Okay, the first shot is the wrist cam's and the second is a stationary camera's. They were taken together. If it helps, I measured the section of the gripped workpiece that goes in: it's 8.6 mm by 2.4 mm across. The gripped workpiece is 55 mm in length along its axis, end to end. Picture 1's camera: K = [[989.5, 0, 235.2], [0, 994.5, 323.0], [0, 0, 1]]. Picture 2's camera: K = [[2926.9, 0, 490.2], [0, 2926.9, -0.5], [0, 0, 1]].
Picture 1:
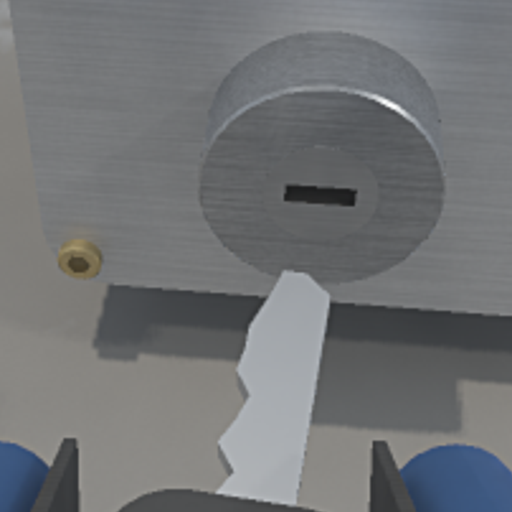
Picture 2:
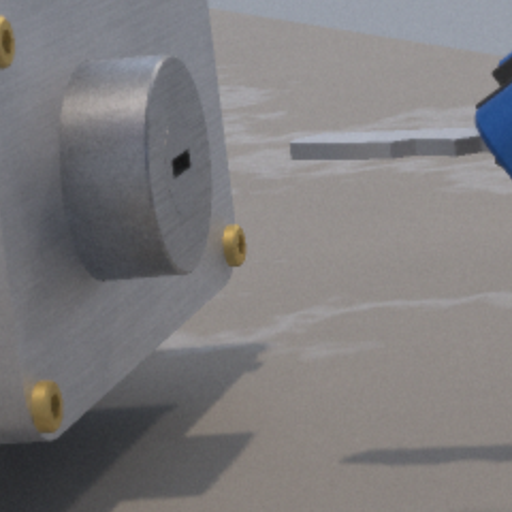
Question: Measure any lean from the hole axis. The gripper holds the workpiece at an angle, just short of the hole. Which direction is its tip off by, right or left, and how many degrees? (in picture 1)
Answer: Right, 5 degrees

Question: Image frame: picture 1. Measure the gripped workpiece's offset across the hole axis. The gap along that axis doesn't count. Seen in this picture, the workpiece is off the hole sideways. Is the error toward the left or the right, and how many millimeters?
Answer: Toward the left, 2.5 mm

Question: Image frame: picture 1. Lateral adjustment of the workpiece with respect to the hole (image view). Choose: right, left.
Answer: Right

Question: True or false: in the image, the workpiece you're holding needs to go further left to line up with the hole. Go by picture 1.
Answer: False

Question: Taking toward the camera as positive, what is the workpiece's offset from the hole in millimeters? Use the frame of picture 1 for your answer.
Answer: 1.2 mm

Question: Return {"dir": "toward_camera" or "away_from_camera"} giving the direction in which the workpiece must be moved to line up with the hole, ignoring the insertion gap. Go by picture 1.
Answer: {"dir": "away_from_camera"}

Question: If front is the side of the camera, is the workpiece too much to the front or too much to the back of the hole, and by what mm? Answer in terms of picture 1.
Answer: Too much to the front, 1.2 mm.
